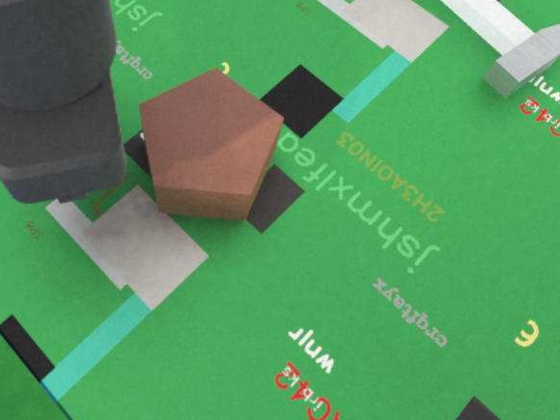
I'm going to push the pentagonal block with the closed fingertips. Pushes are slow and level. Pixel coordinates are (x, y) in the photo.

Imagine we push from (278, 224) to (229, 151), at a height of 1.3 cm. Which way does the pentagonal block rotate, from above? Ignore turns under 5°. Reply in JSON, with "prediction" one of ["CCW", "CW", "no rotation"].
{"prediction": "CCW"}
